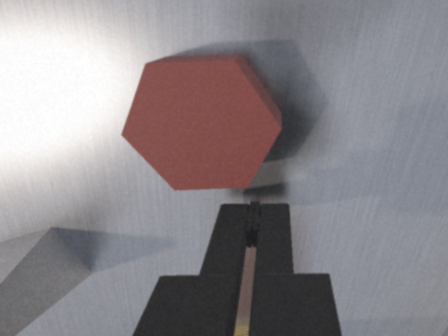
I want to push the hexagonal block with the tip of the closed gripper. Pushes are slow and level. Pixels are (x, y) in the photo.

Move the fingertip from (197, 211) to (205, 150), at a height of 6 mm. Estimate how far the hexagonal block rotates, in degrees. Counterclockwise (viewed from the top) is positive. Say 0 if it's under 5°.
0
